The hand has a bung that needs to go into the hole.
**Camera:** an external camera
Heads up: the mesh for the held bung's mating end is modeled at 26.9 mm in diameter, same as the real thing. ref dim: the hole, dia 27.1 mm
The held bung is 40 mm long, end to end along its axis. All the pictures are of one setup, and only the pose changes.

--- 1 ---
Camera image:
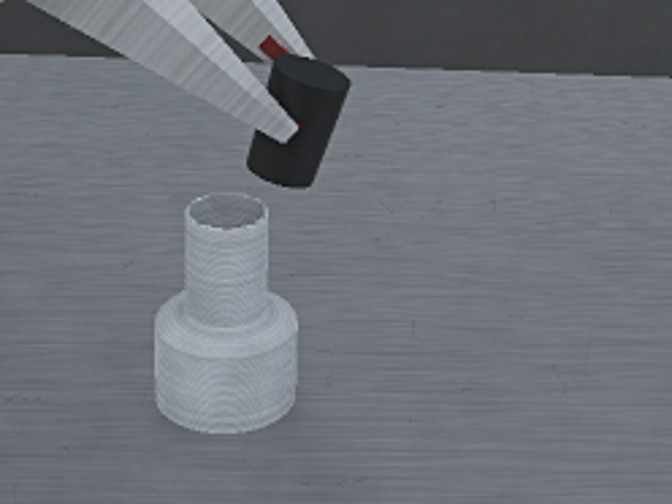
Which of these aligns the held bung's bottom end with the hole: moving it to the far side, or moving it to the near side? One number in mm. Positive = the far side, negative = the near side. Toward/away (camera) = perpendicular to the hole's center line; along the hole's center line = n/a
5.8

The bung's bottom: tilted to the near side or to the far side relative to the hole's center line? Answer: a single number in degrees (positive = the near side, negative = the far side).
2.7

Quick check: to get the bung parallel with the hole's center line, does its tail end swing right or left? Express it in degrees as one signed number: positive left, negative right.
15.6

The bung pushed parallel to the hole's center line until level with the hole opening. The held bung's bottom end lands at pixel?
(279, 218)

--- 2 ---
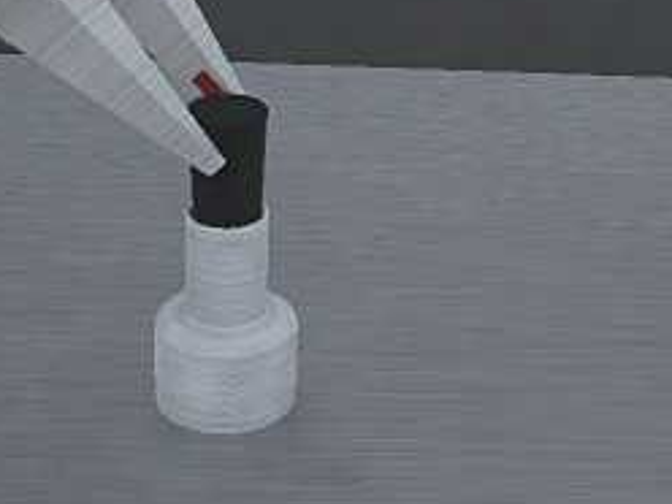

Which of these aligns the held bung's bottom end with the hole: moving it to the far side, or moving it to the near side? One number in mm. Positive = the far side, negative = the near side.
0.0

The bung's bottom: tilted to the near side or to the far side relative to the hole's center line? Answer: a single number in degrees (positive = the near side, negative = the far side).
0.0

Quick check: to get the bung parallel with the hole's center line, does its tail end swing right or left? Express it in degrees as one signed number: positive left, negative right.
0.0

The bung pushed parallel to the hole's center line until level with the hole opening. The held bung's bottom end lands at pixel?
(227, 210)

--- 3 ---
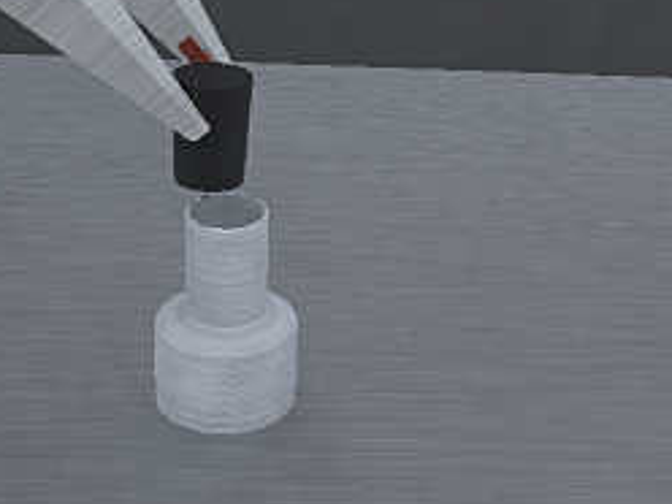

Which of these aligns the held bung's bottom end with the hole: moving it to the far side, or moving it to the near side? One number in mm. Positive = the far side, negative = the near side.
-2.9

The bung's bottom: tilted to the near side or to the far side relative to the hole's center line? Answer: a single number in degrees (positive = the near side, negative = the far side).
4.0

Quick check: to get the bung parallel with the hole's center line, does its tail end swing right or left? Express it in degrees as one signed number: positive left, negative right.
1.8

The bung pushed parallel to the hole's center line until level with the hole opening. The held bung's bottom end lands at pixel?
(209, 207)

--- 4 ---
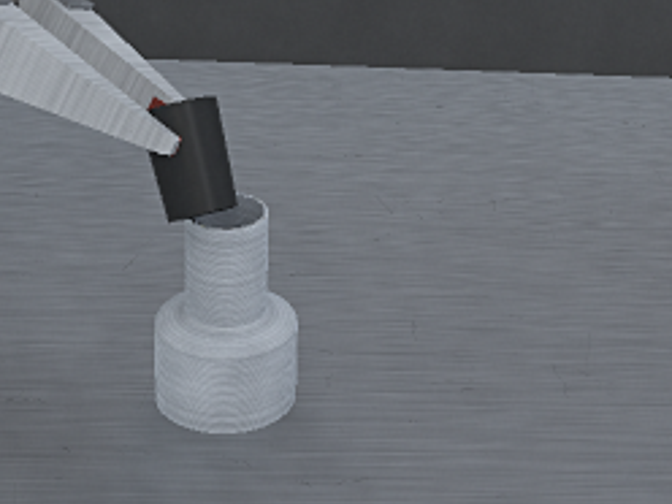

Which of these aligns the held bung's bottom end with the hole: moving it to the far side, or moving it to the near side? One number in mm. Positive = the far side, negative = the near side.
16.4

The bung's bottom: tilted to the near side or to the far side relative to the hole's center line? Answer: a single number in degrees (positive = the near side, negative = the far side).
29.8

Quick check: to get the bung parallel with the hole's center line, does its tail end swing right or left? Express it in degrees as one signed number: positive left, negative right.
-13.6

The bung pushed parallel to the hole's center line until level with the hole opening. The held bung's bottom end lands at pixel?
(203, 232)
